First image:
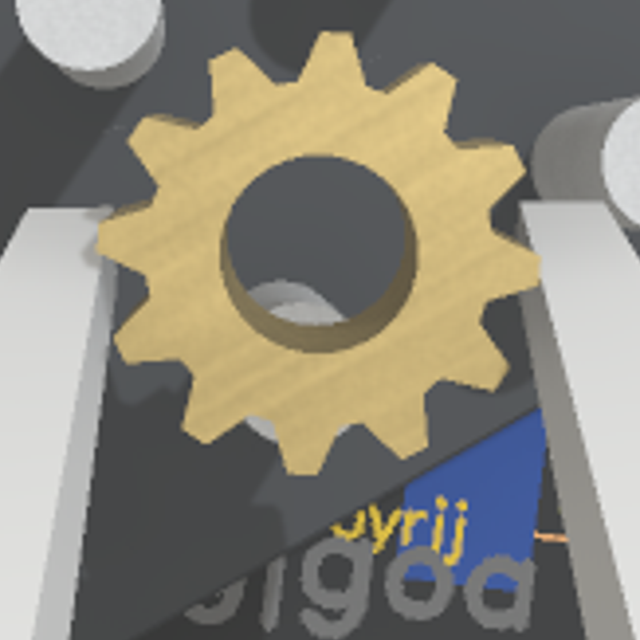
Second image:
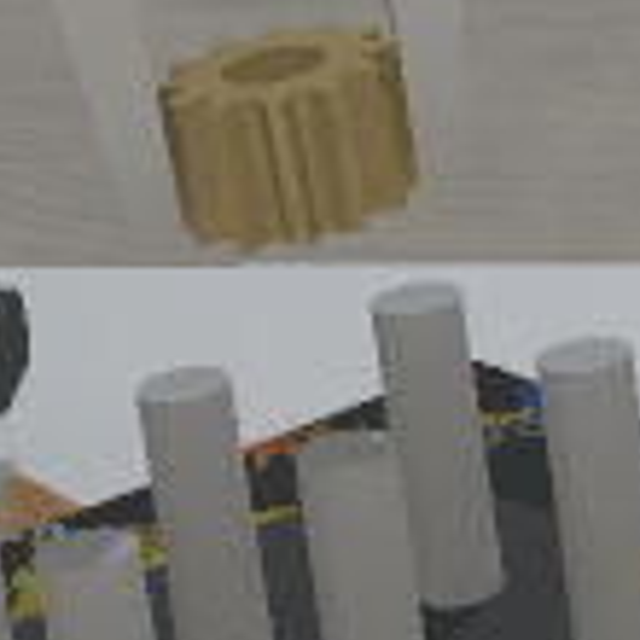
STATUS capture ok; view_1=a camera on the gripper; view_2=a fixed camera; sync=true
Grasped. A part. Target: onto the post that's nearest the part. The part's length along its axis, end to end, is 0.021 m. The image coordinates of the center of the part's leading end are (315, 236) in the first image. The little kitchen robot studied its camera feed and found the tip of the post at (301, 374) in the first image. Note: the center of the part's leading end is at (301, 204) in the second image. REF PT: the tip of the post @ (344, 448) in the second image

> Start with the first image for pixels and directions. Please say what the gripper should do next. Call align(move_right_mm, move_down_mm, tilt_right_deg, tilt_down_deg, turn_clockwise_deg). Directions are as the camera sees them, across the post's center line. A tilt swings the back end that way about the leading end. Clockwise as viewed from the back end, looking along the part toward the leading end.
align(0.3, 14.0, 3, -2, 0)
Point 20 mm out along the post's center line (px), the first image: (312, 393)
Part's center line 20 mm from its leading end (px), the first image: (319, 253)
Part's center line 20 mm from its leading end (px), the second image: (274, 68)
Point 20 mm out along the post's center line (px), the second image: (323, 310)
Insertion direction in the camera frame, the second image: [0.14, 0.96, 0.25]
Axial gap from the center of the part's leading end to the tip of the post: 30.7 mm
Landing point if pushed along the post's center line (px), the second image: (333, 413)
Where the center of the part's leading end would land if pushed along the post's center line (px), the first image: (298, 228)
